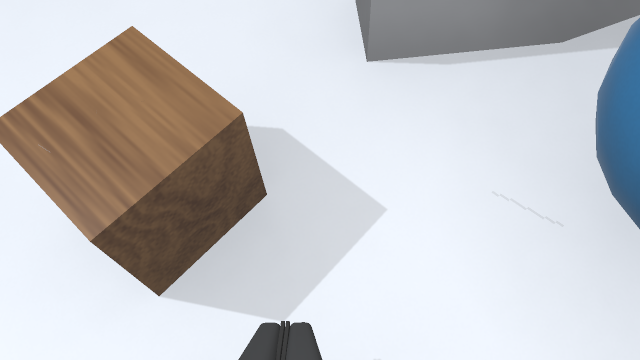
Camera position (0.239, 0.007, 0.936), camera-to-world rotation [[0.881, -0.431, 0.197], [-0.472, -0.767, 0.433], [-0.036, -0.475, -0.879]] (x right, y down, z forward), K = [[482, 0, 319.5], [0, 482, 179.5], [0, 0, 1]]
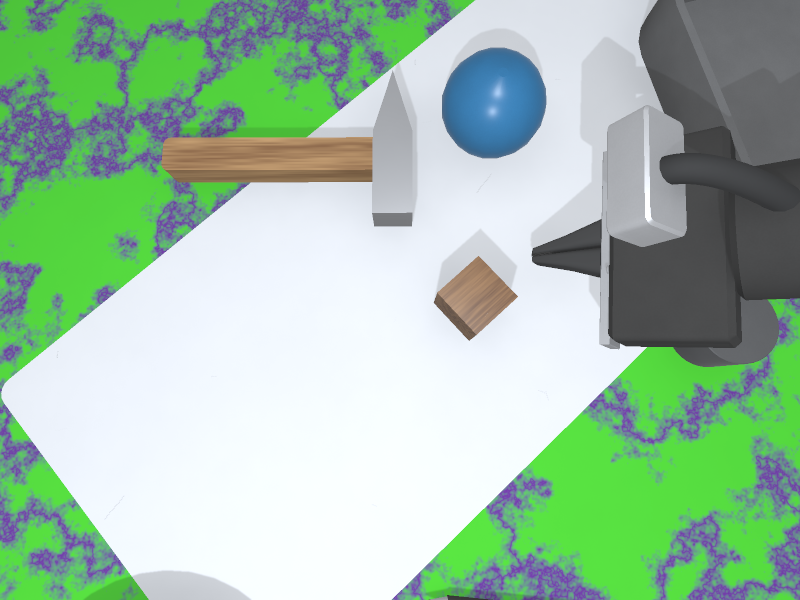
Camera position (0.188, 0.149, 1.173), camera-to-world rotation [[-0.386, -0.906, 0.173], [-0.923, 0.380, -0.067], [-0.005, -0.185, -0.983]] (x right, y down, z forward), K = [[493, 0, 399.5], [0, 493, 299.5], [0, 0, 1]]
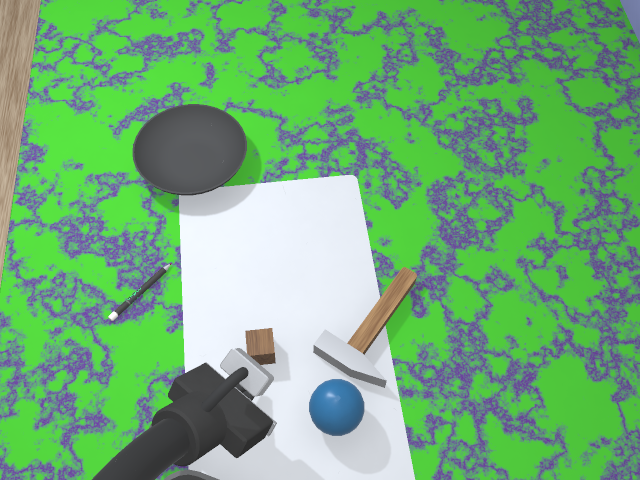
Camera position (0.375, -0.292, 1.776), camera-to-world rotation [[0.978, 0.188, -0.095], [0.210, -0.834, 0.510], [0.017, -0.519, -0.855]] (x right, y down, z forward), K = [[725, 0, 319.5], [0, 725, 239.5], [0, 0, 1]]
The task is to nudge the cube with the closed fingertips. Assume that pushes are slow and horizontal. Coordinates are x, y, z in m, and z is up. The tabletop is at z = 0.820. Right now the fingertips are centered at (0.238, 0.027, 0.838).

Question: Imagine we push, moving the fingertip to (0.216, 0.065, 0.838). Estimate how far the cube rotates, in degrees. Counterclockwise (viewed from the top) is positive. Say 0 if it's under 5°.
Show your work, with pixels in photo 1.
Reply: The push goes from (287, 343) to (119, 238).
In photo 1, it goes mostly left.
The center of mass is at (146, 165).
The push's line passes below the center of mass.
Pushing left, below the center of mass, turns it clockwise.
Answer: -24
